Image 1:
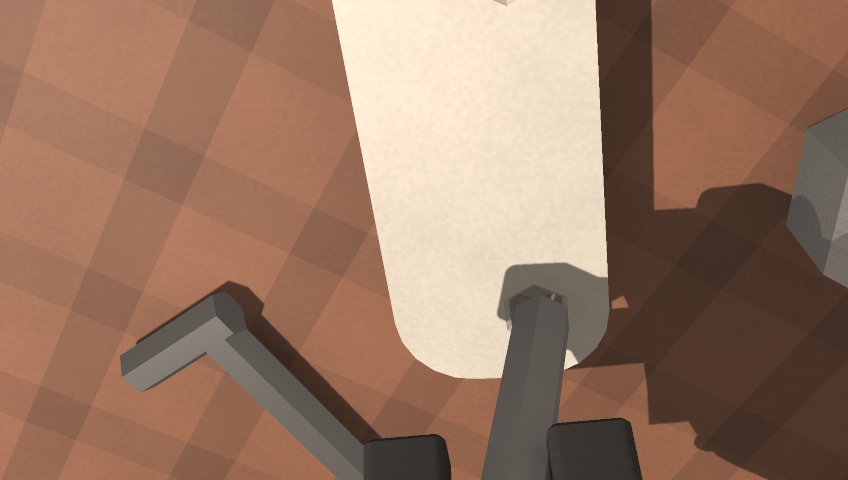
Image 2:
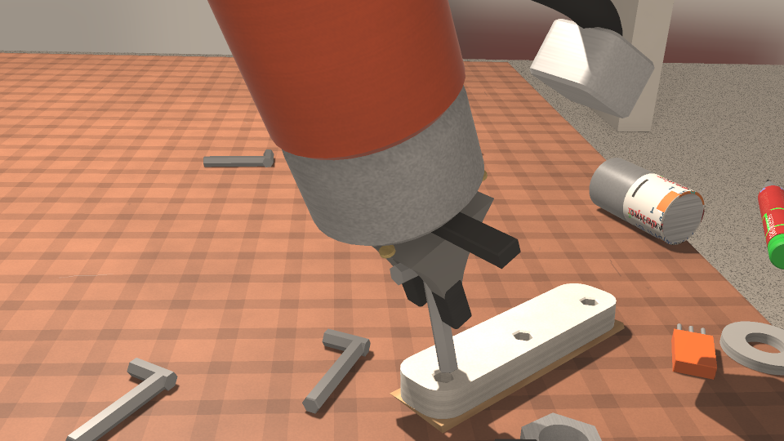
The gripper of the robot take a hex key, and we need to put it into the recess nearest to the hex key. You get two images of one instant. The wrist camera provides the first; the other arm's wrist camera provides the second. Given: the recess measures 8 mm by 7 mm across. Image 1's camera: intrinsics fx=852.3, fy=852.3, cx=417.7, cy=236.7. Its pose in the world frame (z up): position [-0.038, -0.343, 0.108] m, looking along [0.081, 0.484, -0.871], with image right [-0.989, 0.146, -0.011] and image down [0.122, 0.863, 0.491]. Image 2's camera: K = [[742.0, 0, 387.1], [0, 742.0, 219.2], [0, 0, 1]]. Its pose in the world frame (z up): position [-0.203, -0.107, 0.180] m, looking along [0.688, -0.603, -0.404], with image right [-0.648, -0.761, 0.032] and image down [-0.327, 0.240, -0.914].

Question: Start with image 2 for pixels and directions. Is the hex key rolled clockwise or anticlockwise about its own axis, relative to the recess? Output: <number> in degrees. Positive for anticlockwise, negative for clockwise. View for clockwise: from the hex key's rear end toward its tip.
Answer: -1

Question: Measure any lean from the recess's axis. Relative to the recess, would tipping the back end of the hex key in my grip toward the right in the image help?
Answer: Yes

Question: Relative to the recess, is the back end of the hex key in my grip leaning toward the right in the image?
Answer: No

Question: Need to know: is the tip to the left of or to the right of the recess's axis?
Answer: right

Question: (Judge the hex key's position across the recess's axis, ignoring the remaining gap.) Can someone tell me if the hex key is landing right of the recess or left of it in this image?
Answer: It's landing right of it.

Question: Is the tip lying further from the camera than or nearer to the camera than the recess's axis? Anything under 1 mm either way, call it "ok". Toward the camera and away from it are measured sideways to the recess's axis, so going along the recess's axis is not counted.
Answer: ok

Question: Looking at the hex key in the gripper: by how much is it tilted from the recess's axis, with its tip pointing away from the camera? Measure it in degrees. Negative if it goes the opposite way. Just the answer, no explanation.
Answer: -2

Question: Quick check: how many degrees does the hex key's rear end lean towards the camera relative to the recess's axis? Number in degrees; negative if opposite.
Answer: -2
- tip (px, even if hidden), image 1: (543,315)
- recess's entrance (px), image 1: (536,313)
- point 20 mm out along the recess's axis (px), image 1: (540,415)
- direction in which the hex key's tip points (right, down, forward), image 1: [0.22, -0.58, 0.79]
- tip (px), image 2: (448,369)
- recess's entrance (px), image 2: (443,376)
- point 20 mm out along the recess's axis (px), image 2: (443,329)
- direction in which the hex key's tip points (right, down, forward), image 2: [0.18, 0.94, 0.29]
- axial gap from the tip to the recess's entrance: 2.8 mm
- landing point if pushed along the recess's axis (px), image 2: (448,375)
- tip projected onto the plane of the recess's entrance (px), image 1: (542,302)

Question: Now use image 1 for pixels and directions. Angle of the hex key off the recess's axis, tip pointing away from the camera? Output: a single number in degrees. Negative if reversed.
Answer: -5

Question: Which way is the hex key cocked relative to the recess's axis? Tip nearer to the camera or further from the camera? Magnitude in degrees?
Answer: nearer, 5°

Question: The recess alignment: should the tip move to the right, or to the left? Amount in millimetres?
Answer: left, 0.8 mm
